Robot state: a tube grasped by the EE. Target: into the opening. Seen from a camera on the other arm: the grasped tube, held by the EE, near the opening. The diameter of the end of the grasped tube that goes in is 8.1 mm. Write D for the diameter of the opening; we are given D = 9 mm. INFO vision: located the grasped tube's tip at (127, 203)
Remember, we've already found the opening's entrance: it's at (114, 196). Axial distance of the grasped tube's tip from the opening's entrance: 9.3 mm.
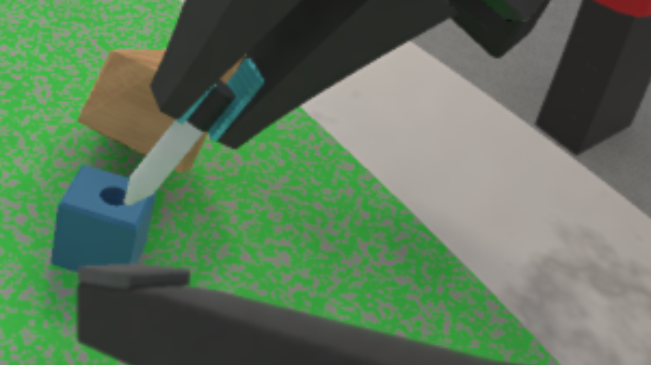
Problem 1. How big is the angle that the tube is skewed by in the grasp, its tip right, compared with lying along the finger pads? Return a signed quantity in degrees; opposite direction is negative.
0
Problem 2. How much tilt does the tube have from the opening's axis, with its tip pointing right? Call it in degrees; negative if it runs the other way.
-27
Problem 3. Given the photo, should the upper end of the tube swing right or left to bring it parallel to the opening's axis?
Left
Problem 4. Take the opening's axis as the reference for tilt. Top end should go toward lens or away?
toward
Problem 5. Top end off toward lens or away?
away
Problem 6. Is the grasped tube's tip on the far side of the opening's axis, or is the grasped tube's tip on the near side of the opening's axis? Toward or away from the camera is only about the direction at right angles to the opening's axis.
Near side
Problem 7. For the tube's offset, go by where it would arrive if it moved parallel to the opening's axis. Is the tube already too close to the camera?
Yes
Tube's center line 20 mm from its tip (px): (168, 152)
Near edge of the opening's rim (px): (112, 205)
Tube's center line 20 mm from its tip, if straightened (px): (136, 146)
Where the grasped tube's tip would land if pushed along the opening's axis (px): (122, 227)
